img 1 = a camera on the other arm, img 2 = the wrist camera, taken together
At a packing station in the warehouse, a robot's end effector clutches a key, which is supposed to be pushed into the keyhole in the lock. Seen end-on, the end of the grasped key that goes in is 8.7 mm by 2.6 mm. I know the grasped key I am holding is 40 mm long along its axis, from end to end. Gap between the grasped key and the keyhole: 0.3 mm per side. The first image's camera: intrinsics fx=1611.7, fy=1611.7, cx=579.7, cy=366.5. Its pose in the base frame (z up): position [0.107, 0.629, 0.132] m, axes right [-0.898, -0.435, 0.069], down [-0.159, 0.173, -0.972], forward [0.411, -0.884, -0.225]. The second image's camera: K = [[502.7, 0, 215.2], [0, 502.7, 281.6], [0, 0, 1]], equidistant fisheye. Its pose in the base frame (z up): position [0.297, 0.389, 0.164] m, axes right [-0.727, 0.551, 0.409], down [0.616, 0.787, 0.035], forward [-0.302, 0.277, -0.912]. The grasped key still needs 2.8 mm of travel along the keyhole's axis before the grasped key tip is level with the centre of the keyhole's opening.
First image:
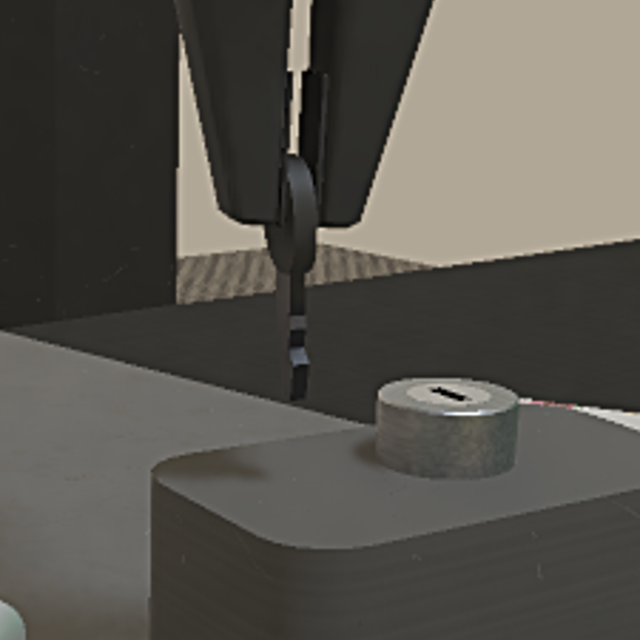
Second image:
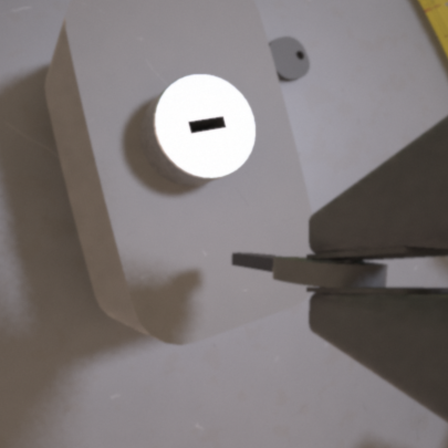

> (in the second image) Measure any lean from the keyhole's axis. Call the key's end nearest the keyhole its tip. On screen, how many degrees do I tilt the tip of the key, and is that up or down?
5°, down

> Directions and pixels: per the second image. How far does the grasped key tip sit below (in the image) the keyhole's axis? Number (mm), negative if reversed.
30.9

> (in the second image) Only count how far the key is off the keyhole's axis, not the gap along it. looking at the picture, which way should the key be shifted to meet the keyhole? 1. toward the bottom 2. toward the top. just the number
2

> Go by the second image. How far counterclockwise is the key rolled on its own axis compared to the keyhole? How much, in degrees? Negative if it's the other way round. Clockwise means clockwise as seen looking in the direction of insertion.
-16
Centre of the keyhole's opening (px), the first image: [449, 394]
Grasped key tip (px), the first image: [295, 397]
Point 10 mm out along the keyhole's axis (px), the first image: [451, 338]
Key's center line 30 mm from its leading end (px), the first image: [288, 216]
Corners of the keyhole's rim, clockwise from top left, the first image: [425, 389], [440, 387], [472, 399], [458, 401]
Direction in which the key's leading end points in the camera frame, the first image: [-0.02, 0.96, 0.29]
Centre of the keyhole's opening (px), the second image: [207, 124]
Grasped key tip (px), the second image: [242, 258]
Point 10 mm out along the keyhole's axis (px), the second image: [226, 112]
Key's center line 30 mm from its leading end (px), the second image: [328, 271]
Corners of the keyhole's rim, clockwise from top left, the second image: [187, 121], [223, 115], [227, 128], [190, 134]
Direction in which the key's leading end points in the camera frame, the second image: [-0.44, -0.11, 0.89]
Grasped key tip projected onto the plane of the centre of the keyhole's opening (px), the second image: [237, 258]
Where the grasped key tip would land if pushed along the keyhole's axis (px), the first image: [295, 414]
